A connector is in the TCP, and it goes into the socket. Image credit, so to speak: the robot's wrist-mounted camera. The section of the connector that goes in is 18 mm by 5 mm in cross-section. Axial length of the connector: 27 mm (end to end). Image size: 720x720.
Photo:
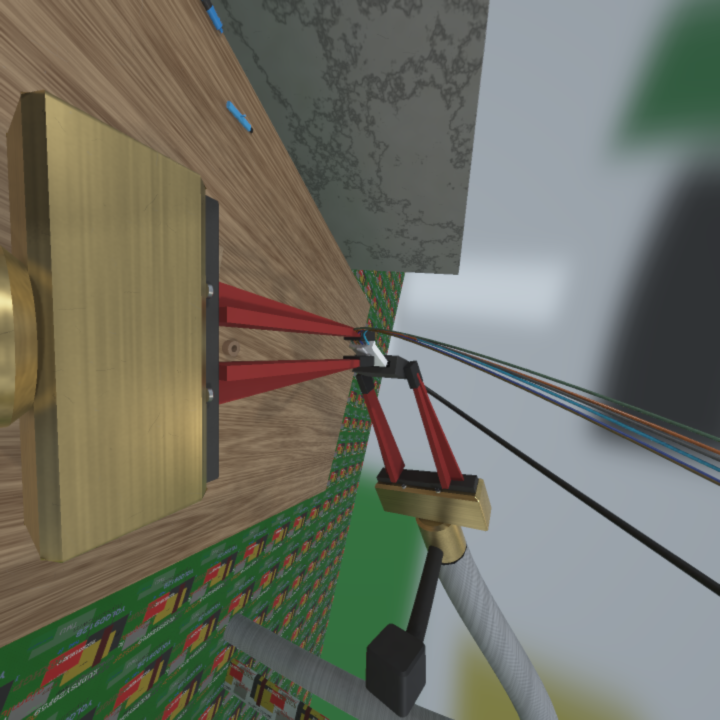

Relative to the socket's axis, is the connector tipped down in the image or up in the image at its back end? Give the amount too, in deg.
Up, 18 deg
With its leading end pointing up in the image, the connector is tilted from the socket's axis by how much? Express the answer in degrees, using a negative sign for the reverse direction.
-18
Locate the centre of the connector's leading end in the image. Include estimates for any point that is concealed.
(376, 363)
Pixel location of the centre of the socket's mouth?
(379, 363)
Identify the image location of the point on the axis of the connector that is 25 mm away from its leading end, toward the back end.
(362, 345)
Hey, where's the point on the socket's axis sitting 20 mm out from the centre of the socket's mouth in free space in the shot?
(366, 358)
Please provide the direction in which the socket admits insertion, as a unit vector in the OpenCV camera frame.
[0.51, 0.19, 0.84]
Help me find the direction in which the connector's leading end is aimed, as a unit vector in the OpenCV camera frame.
[0.43, 0.49, 0.76]
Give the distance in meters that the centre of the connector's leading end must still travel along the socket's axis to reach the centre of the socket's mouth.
0.0015 m
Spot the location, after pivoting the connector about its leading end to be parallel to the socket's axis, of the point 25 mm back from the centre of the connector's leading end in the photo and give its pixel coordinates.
(359, 356)
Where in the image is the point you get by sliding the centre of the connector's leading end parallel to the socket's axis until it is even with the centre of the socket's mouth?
(377, 363)
